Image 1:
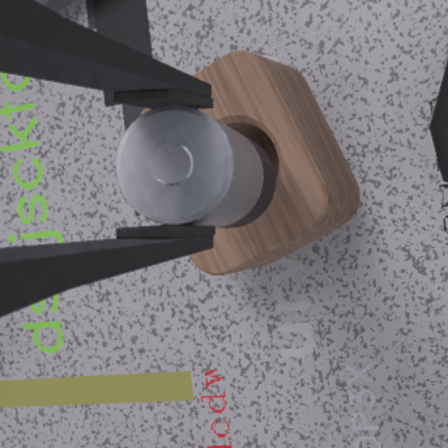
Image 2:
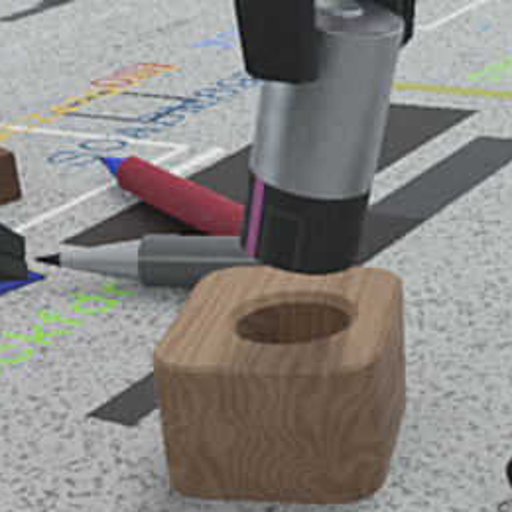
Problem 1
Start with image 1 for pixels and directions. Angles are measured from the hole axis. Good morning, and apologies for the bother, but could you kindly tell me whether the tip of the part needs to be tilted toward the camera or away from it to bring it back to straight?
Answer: Toward

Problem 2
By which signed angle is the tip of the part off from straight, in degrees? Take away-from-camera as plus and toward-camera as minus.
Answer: +13°

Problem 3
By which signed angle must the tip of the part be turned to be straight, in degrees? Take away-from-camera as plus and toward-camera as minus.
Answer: -13°

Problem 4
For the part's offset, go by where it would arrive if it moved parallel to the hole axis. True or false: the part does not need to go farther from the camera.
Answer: False

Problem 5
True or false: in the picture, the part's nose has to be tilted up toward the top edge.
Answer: True

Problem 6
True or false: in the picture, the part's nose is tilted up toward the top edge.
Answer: False

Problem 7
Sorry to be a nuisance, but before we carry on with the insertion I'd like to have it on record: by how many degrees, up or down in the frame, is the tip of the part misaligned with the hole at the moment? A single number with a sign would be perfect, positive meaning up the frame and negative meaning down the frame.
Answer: -5°

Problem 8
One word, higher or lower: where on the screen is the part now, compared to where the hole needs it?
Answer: lower
